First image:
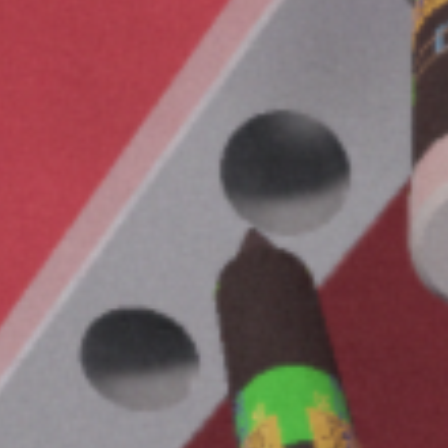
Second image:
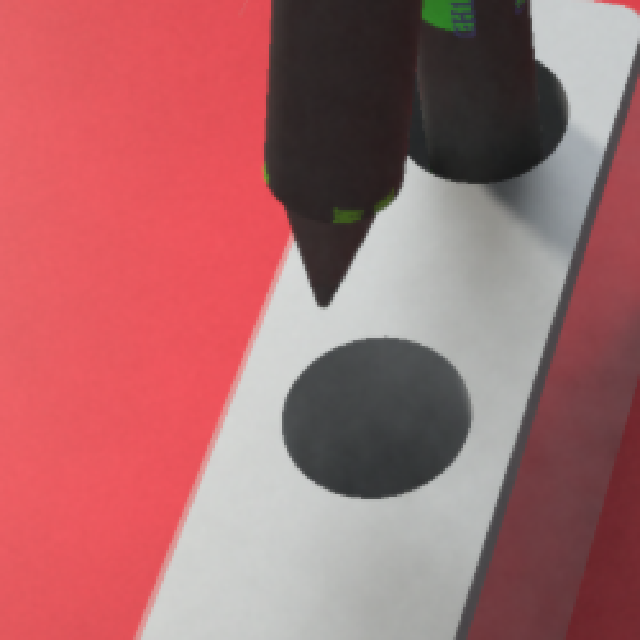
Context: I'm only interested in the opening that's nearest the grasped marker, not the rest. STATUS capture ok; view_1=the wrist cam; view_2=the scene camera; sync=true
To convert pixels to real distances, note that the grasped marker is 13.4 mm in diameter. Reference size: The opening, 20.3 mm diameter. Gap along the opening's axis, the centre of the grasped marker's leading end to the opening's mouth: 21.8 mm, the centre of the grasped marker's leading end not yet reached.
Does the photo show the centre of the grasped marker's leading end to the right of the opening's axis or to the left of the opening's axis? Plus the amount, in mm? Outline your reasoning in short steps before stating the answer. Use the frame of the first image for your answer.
Leading end at (252, 231), opening at (285, 174)
Gap along the axis ≈ 21.8 mm
Pushed straight in, it lands at (265, 170)
Its miss has a component of 20.9 px to the left
Scale that way ≈ 6.52 px/mm
Offset = 20.9 / 6.52 = 3.2 mm
Answer: Left, 3.2 mm
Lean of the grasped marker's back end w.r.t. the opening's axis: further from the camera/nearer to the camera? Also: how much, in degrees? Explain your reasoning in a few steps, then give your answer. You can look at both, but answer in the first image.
Leading end at (252, 231)
50 mm back along its center line: (290, 412)
If it were straight, that would be at (212, 419)
The difference has a component of 19.2 px nearer to the camera
At about 7.33 px/mm, that's 19.2 / 7.33 = 2.6 mm
Its back end leans asin(2.6 / 50) = 3° that way, so its leading end points further from the camera
Answer: Nearer, 3°
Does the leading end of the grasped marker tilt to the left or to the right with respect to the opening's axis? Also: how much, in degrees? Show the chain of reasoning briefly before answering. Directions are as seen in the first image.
Leading end at (252, 231)
50 mm back along its center line: (290, 412)
If it were straight, that would be at (212, 419)
The difference has a component of 74.9 px to the right
At about 8.72 px/mm, that's 74.9 / 8.72 = 8.6 mm
Its back end leans asin(8.6 / 50) = 10° that way, so its leading end points to the left
Answer: Left, 10°
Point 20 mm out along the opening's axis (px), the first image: (275, 230)
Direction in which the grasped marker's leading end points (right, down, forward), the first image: [-0.16, -0.60, 0.78]
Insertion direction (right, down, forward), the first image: [0.02, -0.62, 0.79]
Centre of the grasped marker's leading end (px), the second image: (323, 303)
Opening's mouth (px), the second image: (376, 416)
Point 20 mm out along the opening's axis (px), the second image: (356, 307)
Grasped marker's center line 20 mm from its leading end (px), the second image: (334, 167)
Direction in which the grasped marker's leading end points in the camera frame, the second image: [-0.09, 0.67, 0.73]
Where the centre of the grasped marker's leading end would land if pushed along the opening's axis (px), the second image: (346, 421)
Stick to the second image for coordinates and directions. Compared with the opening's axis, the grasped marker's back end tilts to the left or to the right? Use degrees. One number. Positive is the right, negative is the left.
10
